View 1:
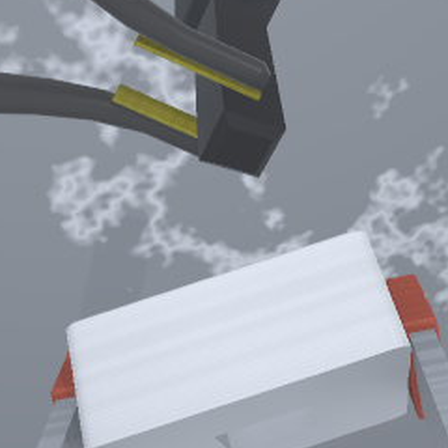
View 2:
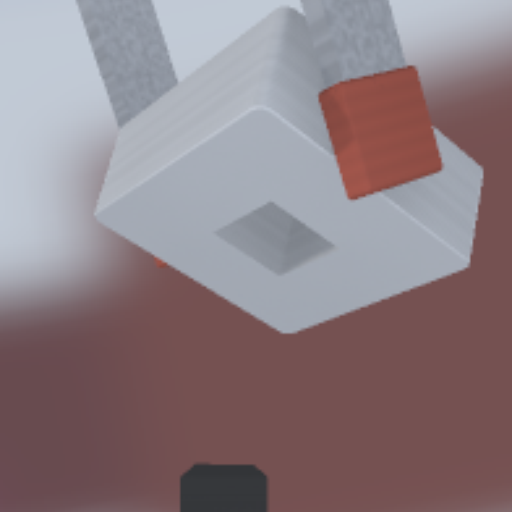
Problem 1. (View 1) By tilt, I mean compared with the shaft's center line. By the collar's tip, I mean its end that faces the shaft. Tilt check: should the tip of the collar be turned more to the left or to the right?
right

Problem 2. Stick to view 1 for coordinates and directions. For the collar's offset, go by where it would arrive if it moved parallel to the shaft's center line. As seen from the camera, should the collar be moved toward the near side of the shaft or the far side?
near

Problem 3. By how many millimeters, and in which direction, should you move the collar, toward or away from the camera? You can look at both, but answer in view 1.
7 mm toward the camera

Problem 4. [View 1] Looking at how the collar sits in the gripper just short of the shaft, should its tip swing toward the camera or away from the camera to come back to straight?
Its tip should swing 19.6° away from the camera.

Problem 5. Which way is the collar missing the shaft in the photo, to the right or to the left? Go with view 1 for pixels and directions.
It's missing it to the left.
